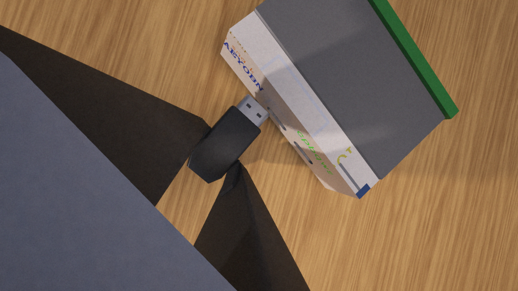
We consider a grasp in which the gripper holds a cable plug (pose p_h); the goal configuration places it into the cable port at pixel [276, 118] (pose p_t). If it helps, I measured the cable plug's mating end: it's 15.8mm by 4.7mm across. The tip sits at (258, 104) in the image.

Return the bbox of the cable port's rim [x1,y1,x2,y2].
[266, 106, 286, 130]
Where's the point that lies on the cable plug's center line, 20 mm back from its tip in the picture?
(232, 134)
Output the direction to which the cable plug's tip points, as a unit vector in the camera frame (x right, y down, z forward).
[0.64, -0.75, 0.14]
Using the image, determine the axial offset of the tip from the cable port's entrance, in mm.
4
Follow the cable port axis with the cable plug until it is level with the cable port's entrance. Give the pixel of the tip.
(263, 100)
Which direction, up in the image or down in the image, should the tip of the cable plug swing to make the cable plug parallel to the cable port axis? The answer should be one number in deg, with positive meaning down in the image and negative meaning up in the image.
9.2
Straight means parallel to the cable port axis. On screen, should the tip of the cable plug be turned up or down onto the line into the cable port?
down
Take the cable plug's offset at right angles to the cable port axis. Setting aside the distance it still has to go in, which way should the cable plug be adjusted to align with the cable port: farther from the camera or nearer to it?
Farther
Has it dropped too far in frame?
No
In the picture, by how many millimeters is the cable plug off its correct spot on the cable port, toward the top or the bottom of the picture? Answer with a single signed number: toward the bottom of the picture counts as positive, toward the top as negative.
-12 mm
